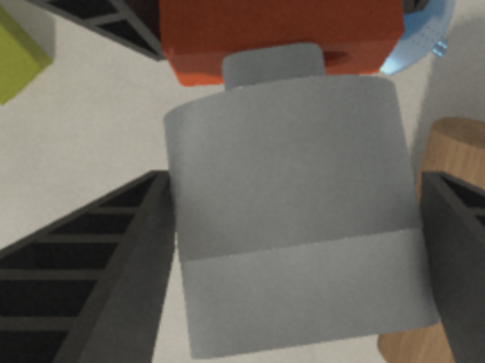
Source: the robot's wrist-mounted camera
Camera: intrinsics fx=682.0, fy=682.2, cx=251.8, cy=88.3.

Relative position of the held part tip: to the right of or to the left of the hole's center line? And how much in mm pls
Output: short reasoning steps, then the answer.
Tip at (271, 54), hole at (300, 61)
Gap along the axis ≈ 0.8 mm
Pushed straight in, it lands at (270, 50)
Its miss has a component of 29.1 px to the left
Scale that way ≈ 5.47 px/mm
Offset = 29.1 / 5.47 = 5.3 mm
Final answer: Left, 5.3 mm

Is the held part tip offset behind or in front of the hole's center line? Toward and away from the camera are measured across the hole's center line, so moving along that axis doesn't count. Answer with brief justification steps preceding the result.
Tip at (271, 54), hole at (300, 61)
Gap along the axis ≈ 0.8 mm
Pushed straight in, it lands at (270, 50)
Its miss has a component of 13.9 px toward the viewer
Scale that way ≈ 1.5 px/mm
Offset = 13.9 / 1.5 = 9.3 mm
Final answer: In front

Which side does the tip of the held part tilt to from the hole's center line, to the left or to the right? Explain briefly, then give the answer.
Tip at (271, 54)
30 mm back along its center line: (297, 226)
If it were straight, that would be at (284, 227)
The difference has a component of 13.3 px to the right
At about 6.02 px/mm, that's 13.3 / 6.02 = 2.2 mm
Its rear end leans asin(2.2 / 30) = 4° that way, so its tip points to the left
Final answer: Left
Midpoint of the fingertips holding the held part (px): (296, 210)
